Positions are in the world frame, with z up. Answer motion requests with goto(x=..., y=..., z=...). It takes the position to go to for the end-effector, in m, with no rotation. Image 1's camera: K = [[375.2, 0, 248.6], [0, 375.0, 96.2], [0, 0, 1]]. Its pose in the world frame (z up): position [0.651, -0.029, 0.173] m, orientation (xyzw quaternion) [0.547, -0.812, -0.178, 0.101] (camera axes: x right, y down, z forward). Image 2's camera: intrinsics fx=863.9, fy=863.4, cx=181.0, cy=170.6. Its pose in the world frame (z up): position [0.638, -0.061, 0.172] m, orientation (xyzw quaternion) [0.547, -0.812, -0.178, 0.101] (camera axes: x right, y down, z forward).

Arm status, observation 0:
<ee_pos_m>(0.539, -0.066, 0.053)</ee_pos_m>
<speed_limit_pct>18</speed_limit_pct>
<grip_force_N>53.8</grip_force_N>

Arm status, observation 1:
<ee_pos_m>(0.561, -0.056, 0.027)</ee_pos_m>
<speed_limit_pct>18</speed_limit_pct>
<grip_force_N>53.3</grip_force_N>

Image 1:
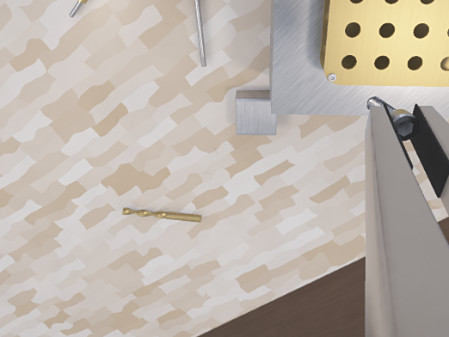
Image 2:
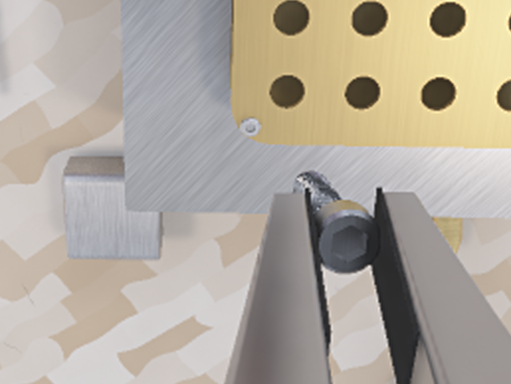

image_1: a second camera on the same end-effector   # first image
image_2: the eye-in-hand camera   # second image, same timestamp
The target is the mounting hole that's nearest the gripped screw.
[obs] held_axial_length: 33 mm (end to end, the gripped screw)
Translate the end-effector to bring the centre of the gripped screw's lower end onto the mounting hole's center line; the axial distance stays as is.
goto(x=0.563, y=-0.057, z=0.027)
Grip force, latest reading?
53.3 N
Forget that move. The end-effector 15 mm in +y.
goto(x=0.561, y=-0.041, z=0.027)
